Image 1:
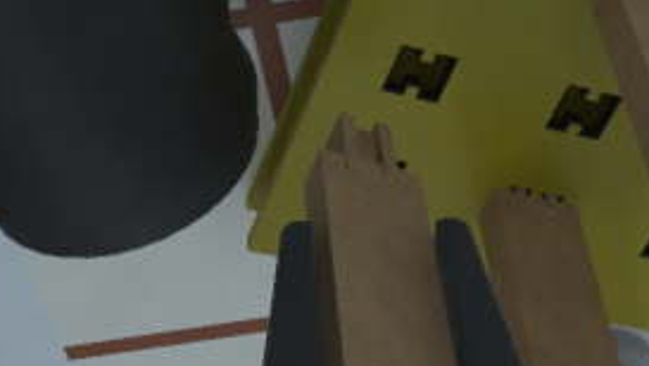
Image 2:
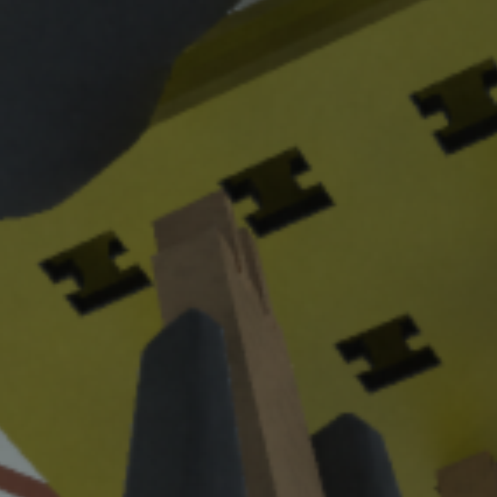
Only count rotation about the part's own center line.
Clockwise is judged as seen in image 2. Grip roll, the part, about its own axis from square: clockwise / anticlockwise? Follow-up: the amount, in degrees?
20 degrees clockwise
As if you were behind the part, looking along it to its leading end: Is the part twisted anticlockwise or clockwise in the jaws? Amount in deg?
20 degrees clockwise
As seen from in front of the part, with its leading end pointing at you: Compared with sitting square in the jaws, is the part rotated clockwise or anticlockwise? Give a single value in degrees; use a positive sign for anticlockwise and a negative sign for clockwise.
20
